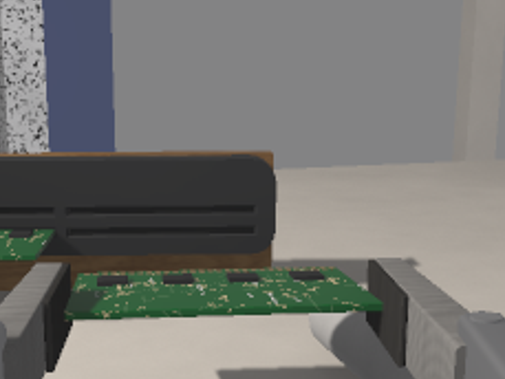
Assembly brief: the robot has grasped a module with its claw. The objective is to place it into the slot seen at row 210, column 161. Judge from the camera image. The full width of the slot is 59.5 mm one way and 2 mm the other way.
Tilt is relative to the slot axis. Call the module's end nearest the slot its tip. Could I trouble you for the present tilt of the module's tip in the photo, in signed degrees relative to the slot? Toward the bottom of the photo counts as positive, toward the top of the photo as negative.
+4°

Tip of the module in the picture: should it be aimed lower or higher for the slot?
higher

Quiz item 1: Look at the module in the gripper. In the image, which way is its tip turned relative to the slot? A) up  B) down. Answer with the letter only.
B

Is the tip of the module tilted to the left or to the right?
The tip is tilted to the left.

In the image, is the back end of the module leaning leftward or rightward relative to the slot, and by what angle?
Rightward, 3°

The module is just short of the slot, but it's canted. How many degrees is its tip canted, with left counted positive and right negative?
+3°

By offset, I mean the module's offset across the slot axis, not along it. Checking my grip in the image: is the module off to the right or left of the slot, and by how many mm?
Right, 12.6 mm
